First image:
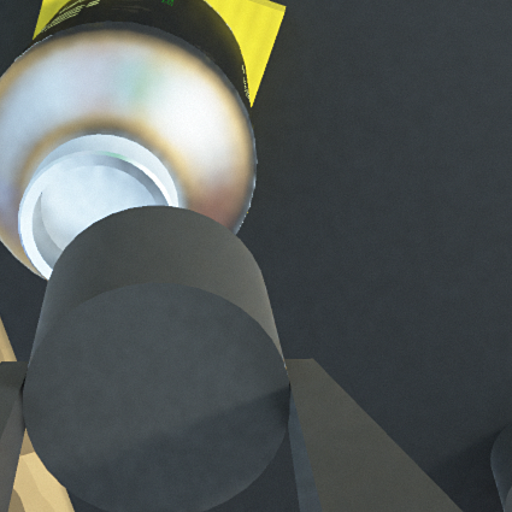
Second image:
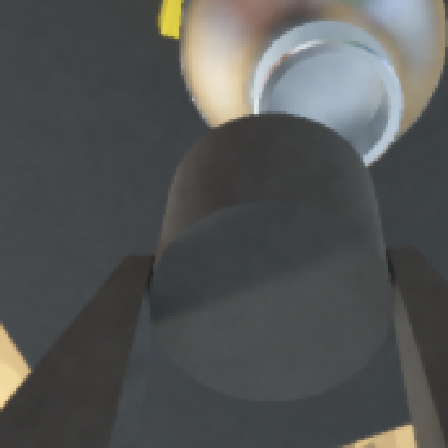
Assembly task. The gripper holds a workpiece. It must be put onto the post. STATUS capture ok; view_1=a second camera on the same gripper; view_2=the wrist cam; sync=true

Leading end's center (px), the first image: x=156, y=309
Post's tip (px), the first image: x=96, y=227
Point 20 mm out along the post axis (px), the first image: x=85, y=267
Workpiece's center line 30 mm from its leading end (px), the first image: x=157, y=403
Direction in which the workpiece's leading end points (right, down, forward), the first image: [-0.04, -0.34, 0.94]
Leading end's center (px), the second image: x=272, y=208
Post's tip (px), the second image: x=329, y=112
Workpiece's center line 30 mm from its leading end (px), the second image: x=270, y=306
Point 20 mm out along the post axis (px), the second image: x=339, y=154
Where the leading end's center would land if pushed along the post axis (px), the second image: x=263, y=118
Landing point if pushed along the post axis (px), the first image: x=166, y=225

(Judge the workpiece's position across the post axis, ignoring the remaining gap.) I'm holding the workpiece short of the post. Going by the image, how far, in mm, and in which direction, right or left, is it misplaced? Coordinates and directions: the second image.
13.6 mm, left

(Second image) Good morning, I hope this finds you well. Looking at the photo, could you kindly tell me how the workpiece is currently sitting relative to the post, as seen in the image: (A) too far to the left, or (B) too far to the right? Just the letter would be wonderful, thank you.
A

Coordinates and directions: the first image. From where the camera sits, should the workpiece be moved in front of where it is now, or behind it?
behind

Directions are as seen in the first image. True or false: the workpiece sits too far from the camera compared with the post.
False

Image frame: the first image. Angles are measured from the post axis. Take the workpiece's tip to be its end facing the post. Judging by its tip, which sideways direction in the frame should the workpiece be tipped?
Right

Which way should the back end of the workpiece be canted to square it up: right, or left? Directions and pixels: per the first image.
It should be canted left.
